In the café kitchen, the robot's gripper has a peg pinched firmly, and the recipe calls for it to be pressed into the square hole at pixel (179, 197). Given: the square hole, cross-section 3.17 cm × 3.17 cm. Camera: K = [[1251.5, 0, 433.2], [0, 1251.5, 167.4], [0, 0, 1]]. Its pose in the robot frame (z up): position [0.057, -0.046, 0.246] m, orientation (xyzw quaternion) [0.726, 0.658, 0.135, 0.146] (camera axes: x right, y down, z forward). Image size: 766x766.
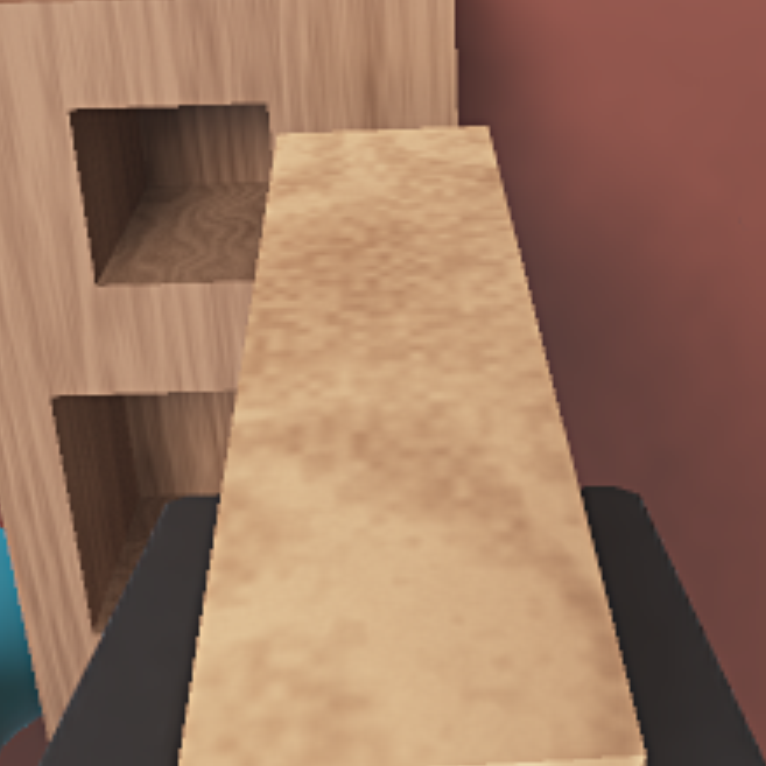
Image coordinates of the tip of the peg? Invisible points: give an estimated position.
(386, 220)
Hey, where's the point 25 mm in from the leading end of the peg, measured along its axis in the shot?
(390, 302)
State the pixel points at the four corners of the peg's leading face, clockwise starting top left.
(286, 138), (478, 130), (479, 297), (299, 305)
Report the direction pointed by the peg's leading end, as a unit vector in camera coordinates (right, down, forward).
[-0.05, -0.40, 0.91]
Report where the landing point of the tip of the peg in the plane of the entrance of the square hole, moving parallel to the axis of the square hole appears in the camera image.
(388, 186)
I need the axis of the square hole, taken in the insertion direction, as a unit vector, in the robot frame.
[0.00, 0.00, -1.00]
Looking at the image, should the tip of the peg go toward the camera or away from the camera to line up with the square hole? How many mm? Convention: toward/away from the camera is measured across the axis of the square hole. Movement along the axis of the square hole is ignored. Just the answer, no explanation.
11.2 mm away
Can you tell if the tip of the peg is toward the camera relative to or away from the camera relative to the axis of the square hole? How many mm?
11.2 mm toward
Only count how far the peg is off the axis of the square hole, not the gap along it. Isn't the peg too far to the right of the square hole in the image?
Yes
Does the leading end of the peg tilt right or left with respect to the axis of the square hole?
left
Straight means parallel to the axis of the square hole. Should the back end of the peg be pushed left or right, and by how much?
Left, 3°
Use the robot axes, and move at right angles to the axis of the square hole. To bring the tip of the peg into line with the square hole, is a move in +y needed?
no
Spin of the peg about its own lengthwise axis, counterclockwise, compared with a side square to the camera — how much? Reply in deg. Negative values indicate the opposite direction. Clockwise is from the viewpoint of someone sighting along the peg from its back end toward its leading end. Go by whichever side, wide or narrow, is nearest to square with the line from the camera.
0
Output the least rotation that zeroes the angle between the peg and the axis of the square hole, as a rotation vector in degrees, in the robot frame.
[3, -1, 0]
